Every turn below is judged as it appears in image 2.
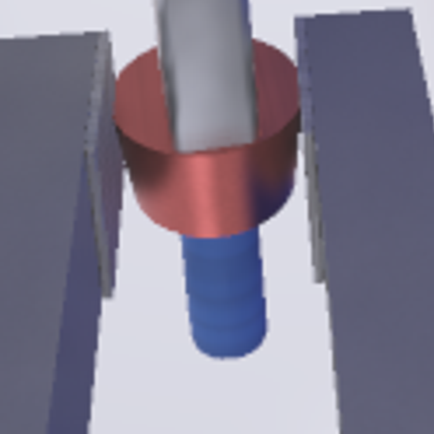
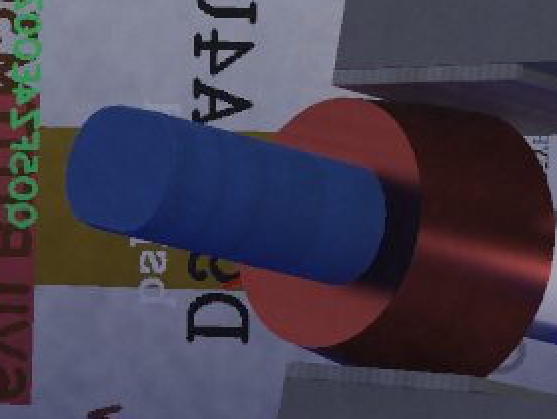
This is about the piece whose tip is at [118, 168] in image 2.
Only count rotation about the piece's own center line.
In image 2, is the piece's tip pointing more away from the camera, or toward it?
Toward
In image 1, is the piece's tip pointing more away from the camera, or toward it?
Away
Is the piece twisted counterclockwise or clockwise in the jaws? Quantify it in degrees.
7 deg clockwise
